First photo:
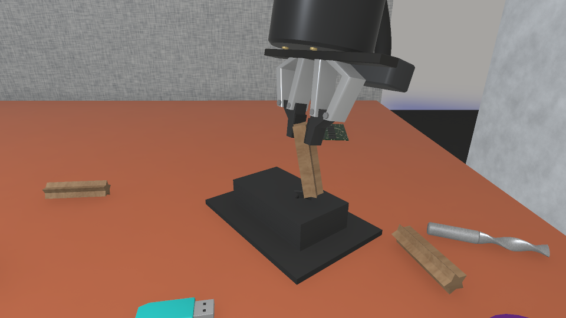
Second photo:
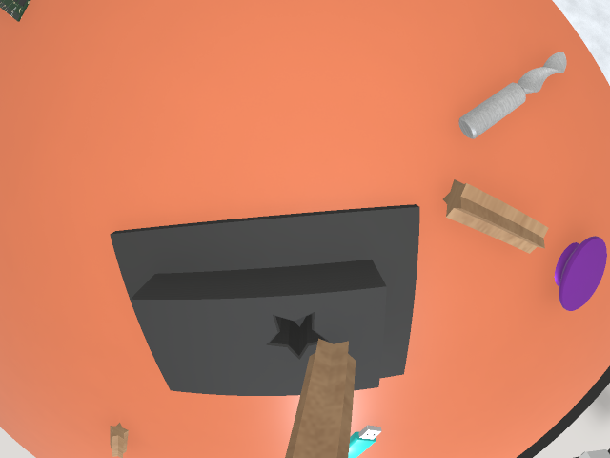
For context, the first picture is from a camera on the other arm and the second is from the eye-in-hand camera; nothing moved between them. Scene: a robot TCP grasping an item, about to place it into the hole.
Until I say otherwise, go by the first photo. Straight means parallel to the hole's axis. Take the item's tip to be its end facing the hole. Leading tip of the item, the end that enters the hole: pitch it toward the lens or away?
Away
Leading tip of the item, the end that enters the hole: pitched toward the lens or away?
Toward the lens
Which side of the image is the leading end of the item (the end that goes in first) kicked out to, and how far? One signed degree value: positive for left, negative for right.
-10°
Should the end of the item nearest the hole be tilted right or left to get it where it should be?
left
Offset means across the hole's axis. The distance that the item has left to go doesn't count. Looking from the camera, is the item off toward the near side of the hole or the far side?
Near side
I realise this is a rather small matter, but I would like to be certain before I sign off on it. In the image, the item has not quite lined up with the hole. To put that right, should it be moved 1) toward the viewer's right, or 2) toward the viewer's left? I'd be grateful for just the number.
2
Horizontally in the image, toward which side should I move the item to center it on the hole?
The left.
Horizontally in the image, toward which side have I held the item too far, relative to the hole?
The right.
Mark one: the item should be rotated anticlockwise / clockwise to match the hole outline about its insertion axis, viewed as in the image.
anticlockwise
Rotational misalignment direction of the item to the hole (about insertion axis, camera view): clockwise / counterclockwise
clockwise
